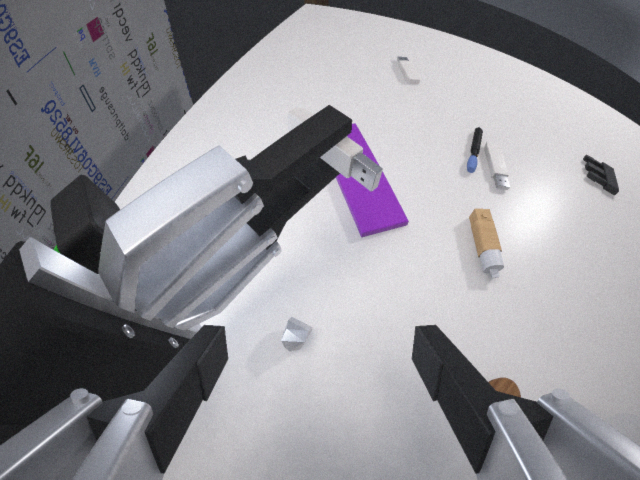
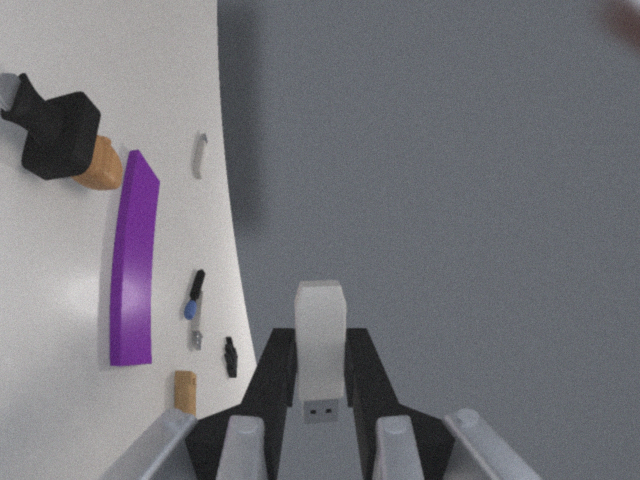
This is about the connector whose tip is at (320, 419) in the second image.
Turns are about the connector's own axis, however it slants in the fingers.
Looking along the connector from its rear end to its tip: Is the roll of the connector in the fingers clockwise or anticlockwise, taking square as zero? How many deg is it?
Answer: Anticlockwise, 7 degrees

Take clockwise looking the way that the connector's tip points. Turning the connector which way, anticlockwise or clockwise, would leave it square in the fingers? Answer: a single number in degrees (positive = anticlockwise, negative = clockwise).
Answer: -7

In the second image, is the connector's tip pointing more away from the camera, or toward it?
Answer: Away

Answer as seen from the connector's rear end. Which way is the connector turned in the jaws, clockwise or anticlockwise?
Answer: Anticlockwise

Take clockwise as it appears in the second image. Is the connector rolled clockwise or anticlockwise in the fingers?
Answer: Anticlockwise
